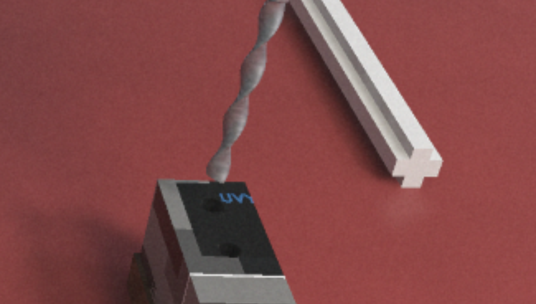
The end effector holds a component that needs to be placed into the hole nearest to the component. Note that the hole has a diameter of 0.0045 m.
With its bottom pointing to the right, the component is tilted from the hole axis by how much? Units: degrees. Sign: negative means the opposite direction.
-4
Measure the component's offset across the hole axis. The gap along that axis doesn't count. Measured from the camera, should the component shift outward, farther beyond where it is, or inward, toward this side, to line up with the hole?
Outward
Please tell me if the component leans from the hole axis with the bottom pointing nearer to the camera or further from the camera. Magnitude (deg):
8° nearer
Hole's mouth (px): [212, 205]
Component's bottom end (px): [214, 177]
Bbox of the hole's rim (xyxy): [200, 198, 224, 212]
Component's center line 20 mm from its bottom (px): [247, 83]
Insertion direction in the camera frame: [-0.09, 0.82, 0.56]
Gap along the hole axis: 7.6 mm
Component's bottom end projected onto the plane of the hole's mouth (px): [206, 209]
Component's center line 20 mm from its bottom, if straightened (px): [237, 87]
